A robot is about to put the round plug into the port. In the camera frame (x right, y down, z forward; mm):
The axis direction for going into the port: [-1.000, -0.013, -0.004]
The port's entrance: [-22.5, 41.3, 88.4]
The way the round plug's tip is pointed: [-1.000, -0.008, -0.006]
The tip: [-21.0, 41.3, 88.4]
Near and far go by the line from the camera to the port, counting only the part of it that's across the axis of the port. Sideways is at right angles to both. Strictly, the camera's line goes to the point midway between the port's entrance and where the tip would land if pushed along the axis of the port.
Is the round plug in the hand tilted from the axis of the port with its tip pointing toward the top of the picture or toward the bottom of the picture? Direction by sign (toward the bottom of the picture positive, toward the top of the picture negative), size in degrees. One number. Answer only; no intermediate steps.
0
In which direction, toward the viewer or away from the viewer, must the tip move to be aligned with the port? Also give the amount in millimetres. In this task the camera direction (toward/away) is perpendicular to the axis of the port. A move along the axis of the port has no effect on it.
0 mm
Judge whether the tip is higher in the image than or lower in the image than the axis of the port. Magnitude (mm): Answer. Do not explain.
0 mm
